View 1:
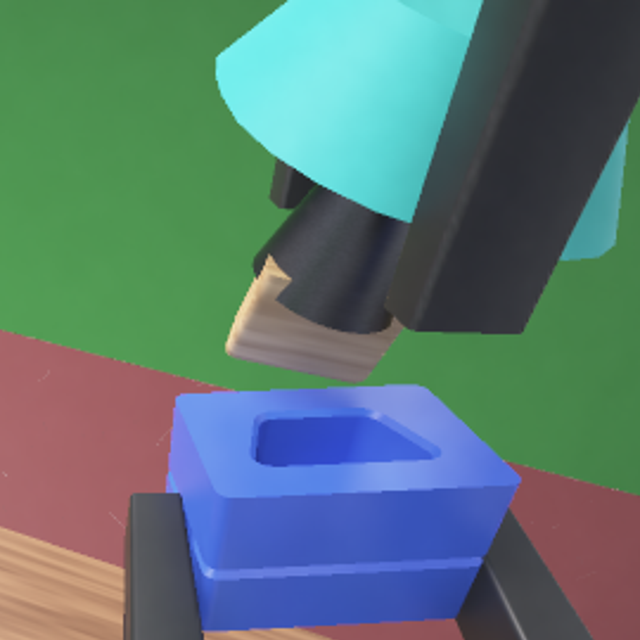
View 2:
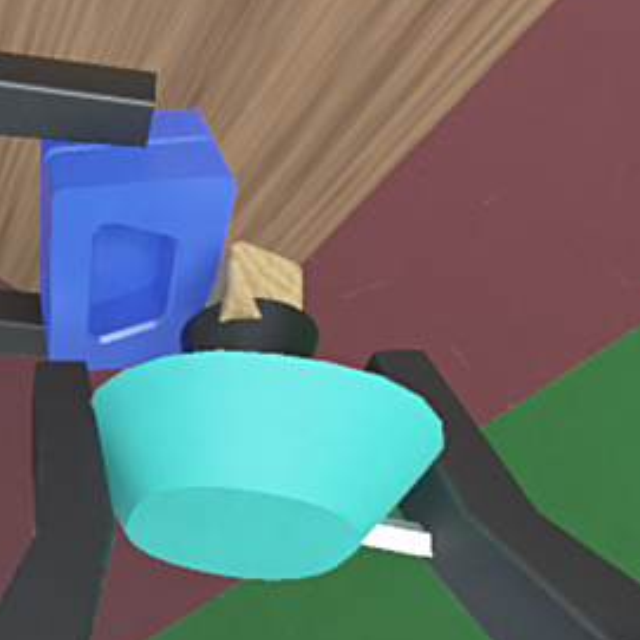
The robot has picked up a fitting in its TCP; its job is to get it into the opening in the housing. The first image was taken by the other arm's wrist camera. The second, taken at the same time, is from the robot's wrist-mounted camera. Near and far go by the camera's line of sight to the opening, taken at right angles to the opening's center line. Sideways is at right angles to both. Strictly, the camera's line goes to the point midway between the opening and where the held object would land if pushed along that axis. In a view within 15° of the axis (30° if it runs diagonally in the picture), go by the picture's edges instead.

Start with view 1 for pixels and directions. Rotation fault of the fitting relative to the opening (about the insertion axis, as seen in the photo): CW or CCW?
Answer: CW
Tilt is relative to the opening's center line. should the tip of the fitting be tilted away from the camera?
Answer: no
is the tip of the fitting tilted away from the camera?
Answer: yes
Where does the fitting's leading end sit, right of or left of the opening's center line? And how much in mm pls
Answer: Left, 8.5 mm
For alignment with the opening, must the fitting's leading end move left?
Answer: No
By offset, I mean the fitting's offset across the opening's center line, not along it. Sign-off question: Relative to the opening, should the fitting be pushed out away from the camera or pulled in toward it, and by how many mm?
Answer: In toward the camera, 15.6 mm
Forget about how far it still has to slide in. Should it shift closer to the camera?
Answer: Yes
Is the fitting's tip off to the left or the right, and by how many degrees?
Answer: The left, 17.9°
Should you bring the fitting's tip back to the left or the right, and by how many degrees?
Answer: The right, 17.9°
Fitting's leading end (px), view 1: (288, 346)
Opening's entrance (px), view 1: (332, 434)
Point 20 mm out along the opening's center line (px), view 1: (372, 283)
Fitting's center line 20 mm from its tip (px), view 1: (364, 219)
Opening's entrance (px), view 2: (132, 285)
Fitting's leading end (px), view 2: (250, 290)
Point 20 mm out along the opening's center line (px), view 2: (155, 367)
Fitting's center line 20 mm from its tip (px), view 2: (243, 395)
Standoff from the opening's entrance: 5.0 mm
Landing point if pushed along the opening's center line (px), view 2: (241, 271)
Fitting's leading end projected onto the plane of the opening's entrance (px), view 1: (282, 378)
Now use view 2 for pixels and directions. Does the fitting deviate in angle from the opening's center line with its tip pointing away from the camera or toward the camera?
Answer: Toward
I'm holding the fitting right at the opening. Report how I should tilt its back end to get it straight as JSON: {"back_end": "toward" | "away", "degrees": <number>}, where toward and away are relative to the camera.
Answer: {"back_end": "toward", "degrees": 6.2}
